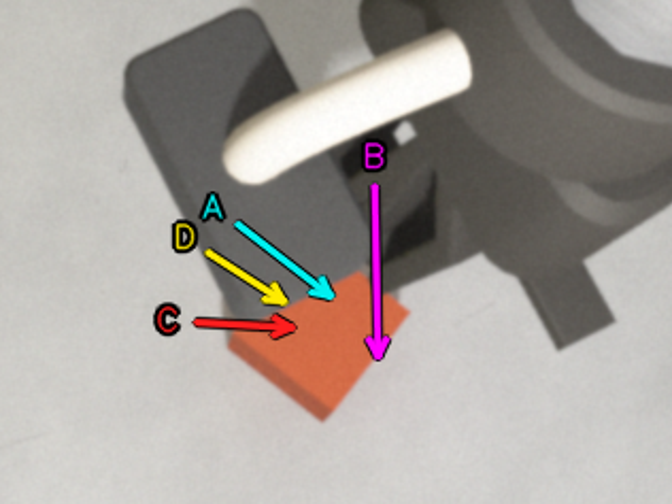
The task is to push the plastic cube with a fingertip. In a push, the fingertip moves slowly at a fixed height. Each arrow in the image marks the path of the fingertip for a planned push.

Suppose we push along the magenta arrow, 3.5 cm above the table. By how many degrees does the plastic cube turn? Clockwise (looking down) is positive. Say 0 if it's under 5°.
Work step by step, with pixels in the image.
The push goes from (374, 186) to (378, 356).
In the image, it goes mostly down.
The center of mass is at (316, 330). Projected to the push's height, it's at (319, 326).
The push's line passes right of the center of mass.
Pushing down, right of the center of mass, turns it clockwise.
Answer: 39
